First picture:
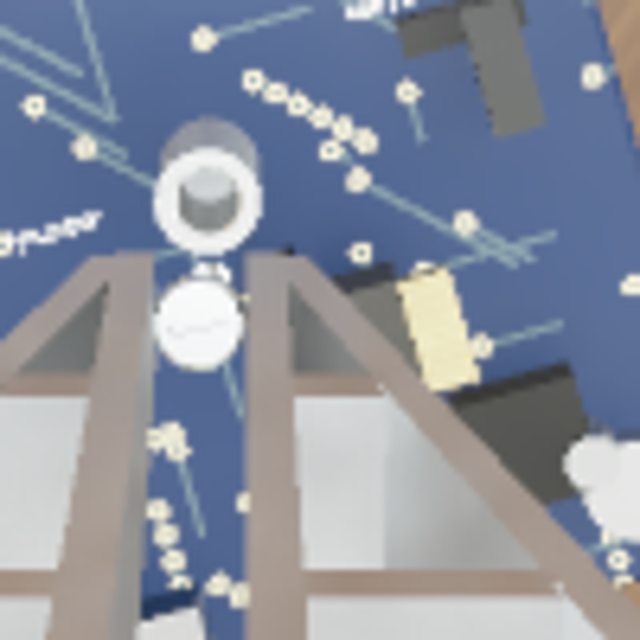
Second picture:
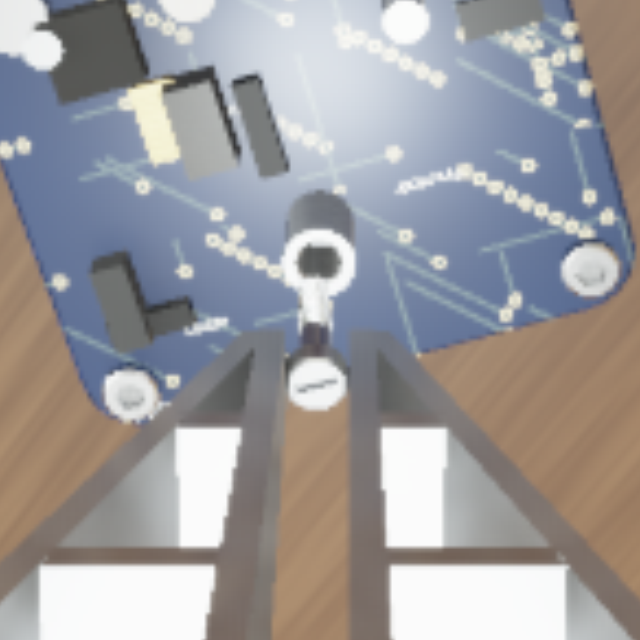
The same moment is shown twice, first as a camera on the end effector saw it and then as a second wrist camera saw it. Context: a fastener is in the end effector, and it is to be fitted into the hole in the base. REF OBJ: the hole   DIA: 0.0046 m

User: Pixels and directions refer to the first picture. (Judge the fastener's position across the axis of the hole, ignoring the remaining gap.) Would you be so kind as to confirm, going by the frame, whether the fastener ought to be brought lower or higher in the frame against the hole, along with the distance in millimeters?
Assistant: Higher, 2.7 mm
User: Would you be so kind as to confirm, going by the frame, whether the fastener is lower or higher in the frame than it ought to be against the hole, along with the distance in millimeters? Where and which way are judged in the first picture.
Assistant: Lower, 2.7 mm
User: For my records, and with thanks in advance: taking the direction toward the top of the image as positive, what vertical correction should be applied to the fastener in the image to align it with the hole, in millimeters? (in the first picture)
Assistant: +2.7 mm
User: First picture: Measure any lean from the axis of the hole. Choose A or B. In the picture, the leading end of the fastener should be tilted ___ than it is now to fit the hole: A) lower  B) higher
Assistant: B
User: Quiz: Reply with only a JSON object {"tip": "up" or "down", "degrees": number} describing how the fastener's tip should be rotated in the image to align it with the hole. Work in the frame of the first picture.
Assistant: {"tip": "up", "degrees": 7}
